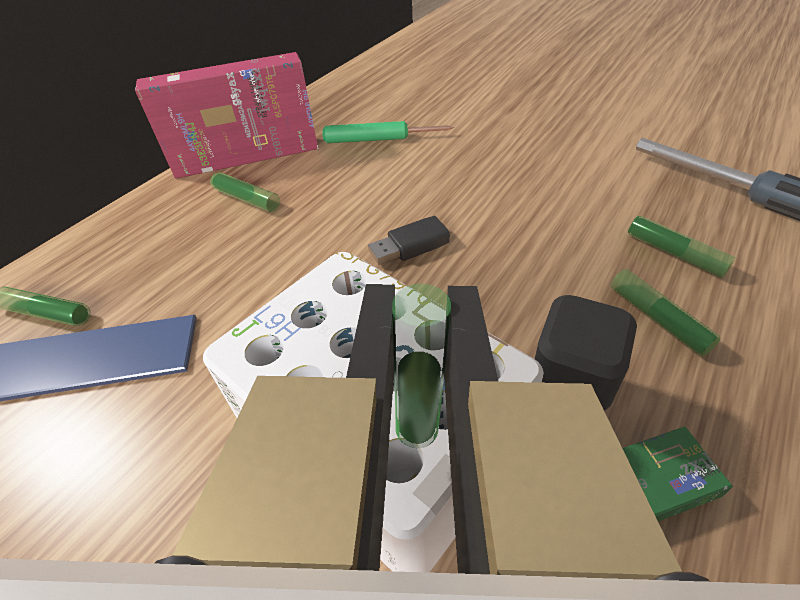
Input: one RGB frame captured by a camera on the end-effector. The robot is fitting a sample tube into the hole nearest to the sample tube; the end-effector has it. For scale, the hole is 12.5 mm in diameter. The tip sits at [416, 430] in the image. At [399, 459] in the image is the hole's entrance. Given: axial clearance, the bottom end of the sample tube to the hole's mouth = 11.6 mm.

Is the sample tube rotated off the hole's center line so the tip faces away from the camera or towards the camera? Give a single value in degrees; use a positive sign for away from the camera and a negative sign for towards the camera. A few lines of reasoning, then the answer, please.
Tip at [416, 430]
30 mm back along its center line: [419, 356]
If it were straight, that would be at [411, 357]
The difference has a component of 0.7 px away from the camera
At about 4.0 px/mm, that's 0.7 / 4.0 = 0.2 mm
Its tail end leans asin(0.2 / 30) = 0° that way
So: 0
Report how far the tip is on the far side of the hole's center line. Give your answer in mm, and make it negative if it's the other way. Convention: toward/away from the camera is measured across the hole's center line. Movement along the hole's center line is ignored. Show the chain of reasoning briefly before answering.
Tip at [416, 430], hole at [399, 459]
Gap along the axis ≈ 11.6 mm
Pushed straight in, it lands at [418, 451]
Its miss has a component of 6.0 px away from the camera
Scale that way ≈ 3.61 px/mm
Offset = 6.0 / 3.61 = 1.7 mm
So: 1.7
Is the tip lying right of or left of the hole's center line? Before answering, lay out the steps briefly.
Tip at [416, 430], hole at [399, 459]
Gap along the axis ≈ 11.6 mm
Pushed straight in, it lands at [418, 451]
Its miss has a component of 19.5 px right
Scale that way ≈ 3.81 px/mm
Offset = 19.5 / 3.81 = 5.1 mm
So: Right
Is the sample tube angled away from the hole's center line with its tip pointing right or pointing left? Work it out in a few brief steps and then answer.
Tip at [416, 430]
30 mm back along its center line: [419, 356]
If it were straight, that would be at [411, 357]
The difference has a component of 8.1 px right
At about 4.92 px/mm, that's 8.1 / 4.92 = 1.6 mm
Its tail end leans asin(1.6 / 30) = 3° that way, so its tip points left
So: Left
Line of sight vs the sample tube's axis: 29°
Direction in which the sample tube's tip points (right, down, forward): [0.00, 0.70, 0.72]
